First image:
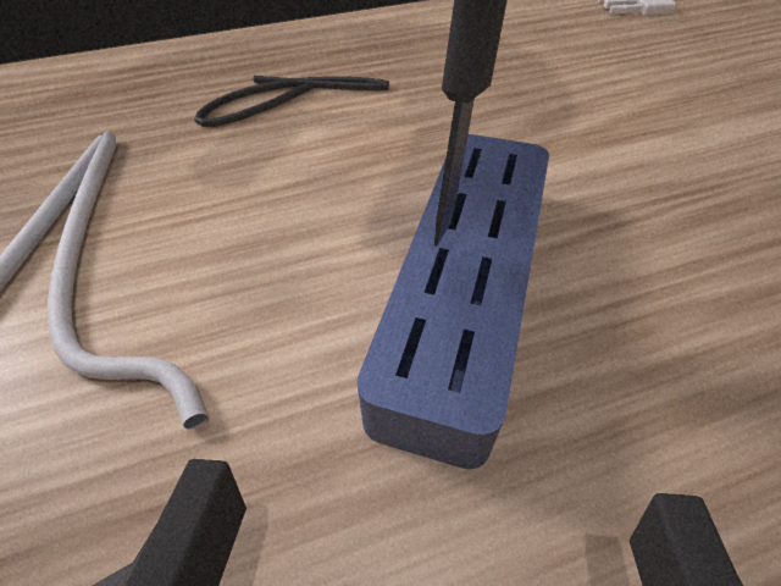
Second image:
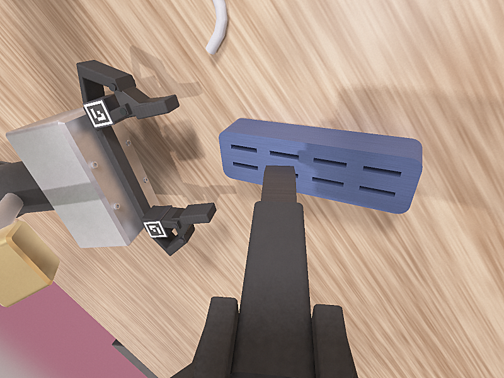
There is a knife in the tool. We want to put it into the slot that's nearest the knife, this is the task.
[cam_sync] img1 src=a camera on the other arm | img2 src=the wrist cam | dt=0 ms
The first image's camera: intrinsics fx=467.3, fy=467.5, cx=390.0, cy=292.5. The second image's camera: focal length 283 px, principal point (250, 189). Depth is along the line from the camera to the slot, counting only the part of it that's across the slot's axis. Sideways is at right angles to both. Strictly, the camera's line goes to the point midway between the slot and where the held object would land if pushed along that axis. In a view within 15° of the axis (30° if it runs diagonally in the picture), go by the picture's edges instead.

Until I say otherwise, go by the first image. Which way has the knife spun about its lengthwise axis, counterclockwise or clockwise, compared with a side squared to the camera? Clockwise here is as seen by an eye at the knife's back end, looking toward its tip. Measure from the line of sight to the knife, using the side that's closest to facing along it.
clockwise
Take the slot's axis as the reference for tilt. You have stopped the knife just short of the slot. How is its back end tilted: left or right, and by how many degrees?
Right, 3.8°
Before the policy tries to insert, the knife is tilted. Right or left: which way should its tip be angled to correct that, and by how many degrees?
Right, 3.8 degrees
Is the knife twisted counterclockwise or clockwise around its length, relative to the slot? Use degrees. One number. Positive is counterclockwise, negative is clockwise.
-2.0
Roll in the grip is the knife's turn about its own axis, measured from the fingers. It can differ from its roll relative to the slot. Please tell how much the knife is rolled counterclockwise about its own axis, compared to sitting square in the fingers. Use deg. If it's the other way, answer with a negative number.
0.0
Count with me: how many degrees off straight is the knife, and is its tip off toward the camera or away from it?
19.3 degrees, toward the camera.
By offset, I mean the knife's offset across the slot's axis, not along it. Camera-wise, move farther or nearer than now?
Nearer
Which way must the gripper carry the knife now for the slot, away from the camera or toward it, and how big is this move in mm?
Toward the camera, 2.0 mm.
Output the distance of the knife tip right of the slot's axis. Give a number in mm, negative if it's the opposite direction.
+0.6
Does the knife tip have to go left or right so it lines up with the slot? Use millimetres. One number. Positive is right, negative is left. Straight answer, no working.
-0.6
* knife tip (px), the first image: (442, 234)
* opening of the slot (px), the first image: (437, 270)
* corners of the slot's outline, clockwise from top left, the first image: (439, 247), (449, 249), (434, 295), (423, 292)
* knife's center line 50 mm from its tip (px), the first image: (478, 25)
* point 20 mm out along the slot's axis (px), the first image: (441, 218)
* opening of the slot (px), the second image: (284, 155)
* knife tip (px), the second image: (279, 166)
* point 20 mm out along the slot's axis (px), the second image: (271, 171)
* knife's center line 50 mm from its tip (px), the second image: (277, 227)
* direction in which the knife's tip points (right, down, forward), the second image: [0.10, -0.59, 0.80]
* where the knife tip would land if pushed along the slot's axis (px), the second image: (287, 156)
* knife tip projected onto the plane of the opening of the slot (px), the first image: (439, 265)
